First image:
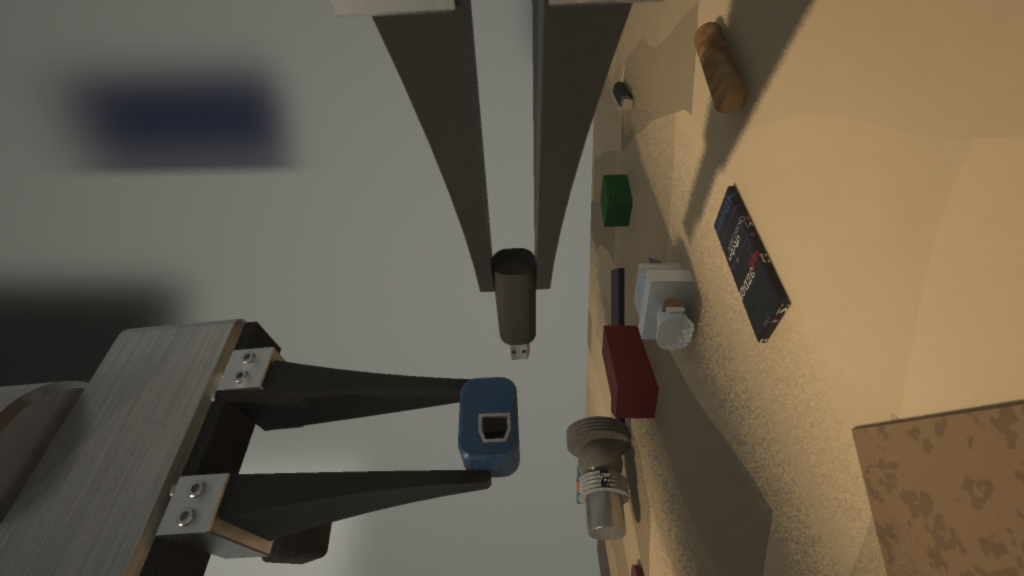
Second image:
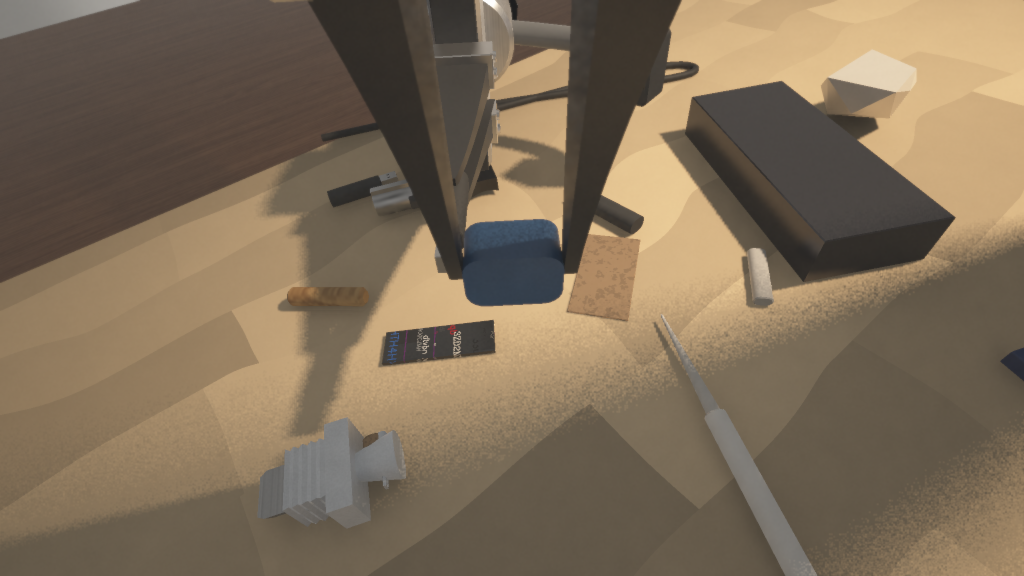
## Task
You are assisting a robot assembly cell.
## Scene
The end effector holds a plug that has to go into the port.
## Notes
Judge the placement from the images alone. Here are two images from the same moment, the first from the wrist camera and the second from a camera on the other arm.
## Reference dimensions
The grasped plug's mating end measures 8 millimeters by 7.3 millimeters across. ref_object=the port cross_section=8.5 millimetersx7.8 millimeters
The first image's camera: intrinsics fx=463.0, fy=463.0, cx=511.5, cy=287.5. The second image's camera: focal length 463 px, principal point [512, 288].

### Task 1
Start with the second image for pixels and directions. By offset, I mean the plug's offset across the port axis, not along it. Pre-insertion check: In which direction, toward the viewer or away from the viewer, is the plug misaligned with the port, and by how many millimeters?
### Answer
Away from the viewer, 11.6 mm
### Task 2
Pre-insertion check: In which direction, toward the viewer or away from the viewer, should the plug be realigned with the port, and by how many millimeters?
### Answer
Toward the viewer, 11.6 mm
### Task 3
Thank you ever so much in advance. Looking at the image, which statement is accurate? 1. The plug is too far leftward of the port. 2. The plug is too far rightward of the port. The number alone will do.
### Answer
1
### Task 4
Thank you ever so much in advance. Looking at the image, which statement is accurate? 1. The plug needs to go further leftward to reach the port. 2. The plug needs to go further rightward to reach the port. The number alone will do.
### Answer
2
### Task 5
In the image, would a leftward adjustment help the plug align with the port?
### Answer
No
